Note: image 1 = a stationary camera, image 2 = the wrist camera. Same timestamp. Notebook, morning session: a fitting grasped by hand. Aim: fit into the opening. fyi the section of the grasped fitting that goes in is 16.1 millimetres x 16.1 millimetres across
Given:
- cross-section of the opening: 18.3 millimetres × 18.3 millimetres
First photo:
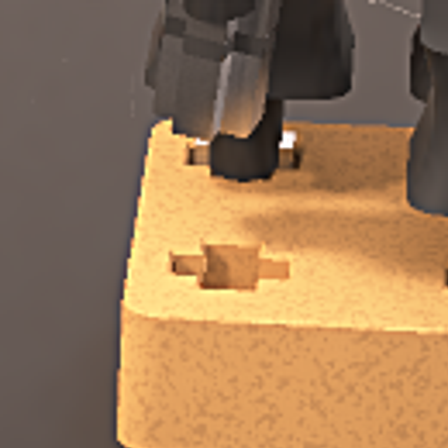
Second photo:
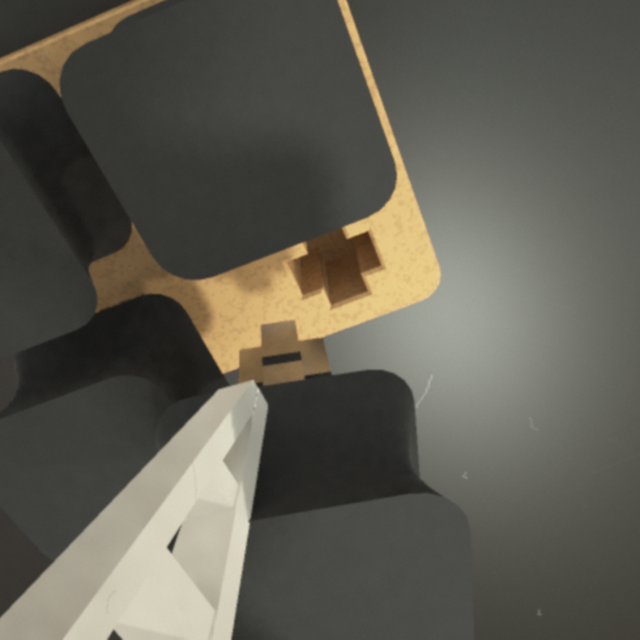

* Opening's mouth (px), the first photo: (231, 264)
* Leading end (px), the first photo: (206, 118)
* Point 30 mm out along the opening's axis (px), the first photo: (242, 82)
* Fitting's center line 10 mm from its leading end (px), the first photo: (215, 60)
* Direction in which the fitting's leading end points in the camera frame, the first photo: [-0.06, 0.76, 0.64]
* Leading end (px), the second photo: (283, 357)
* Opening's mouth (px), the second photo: (334, 265)
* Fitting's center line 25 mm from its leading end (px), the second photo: (291, 431)
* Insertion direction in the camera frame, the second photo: [-0.08, -0.48, 0.87]
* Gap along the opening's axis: 18.2 mm
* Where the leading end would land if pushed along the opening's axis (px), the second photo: (283, 309)
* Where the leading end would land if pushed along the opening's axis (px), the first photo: (200, 226)
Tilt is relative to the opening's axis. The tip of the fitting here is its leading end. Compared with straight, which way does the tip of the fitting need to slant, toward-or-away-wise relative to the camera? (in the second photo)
Toward the camera
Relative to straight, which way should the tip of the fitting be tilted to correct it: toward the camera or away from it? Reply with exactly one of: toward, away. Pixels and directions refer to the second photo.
toward
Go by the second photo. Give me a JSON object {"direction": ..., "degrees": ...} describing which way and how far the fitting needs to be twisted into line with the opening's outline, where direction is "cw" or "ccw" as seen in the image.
{"direction": "ccw", "degrees": 16}
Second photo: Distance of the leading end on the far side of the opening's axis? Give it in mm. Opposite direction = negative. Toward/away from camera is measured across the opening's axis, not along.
9.8
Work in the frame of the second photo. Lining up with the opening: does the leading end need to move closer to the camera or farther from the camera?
Closer
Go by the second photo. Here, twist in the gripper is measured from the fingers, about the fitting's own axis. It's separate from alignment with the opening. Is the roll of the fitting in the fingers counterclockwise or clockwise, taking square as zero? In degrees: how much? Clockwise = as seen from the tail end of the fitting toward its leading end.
16° clockwise
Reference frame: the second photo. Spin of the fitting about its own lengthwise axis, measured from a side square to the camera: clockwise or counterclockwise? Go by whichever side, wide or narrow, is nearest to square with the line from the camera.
Counterclockwise
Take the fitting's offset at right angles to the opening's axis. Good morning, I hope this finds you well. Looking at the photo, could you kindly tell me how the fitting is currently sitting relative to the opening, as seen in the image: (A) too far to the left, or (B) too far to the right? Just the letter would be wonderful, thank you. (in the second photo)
A
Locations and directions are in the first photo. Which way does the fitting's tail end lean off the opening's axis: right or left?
Right
